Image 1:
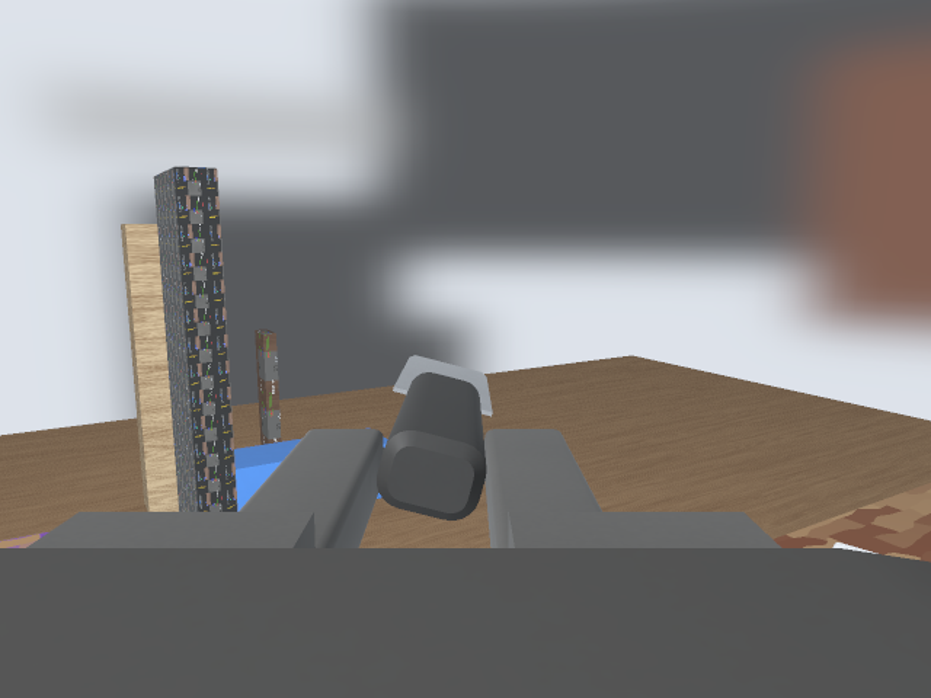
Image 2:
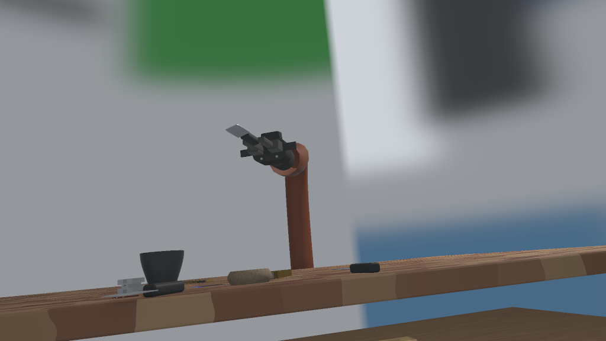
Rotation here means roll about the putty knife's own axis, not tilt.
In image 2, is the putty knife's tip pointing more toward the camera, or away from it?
Toward
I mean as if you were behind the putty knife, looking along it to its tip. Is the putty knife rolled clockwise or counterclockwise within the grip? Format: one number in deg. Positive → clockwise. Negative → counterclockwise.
14.7
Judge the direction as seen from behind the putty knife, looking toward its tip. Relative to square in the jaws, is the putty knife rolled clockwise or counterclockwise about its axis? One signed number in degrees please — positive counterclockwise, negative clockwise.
-14.7
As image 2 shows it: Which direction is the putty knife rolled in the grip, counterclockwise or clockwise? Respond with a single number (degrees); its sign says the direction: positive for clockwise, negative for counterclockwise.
-14.7
